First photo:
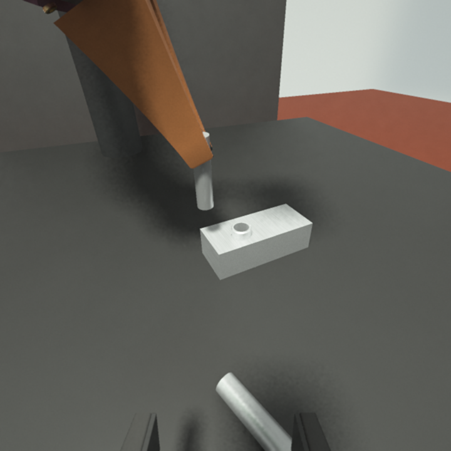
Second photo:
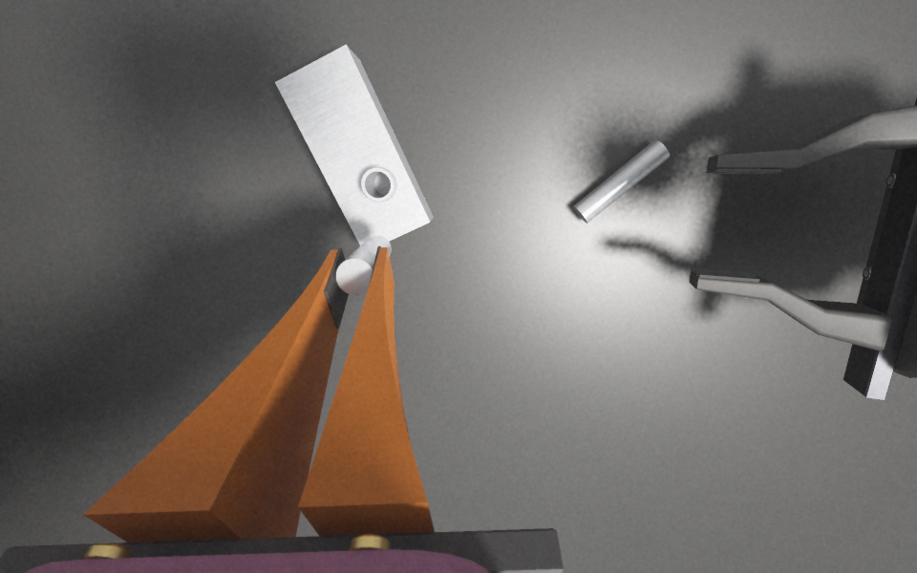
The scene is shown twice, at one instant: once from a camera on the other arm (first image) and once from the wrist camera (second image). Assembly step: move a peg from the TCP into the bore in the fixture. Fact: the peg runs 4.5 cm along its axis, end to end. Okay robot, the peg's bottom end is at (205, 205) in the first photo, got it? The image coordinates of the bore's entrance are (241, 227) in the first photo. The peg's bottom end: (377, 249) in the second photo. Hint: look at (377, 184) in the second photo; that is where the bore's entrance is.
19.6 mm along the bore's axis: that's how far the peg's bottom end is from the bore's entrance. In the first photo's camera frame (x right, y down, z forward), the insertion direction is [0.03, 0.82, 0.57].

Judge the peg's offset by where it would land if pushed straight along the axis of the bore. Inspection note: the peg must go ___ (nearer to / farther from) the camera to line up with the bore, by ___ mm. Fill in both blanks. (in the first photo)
Farther from, 3 mm
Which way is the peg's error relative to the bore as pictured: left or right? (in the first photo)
Left
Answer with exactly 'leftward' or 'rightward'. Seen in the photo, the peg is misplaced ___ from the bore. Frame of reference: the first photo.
leftward
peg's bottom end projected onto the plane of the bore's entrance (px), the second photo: (386, 241)
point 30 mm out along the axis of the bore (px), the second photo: (360, 186)
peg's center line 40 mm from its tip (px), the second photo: (358, 272)
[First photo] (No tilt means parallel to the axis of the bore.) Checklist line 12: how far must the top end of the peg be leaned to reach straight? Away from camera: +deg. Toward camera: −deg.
3.5°
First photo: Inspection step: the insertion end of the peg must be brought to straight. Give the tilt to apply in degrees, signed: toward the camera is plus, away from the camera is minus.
3.5°
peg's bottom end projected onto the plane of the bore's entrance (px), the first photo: (207, 230)
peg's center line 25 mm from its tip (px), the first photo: (202, 169)
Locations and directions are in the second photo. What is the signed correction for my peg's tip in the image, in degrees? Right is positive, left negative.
3.5°
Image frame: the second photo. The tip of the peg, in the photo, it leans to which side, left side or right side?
left
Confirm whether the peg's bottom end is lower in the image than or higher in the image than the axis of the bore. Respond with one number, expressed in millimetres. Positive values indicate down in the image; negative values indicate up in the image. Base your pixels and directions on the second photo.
23
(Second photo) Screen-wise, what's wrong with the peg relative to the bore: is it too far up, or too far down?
It's too far down on the screen.
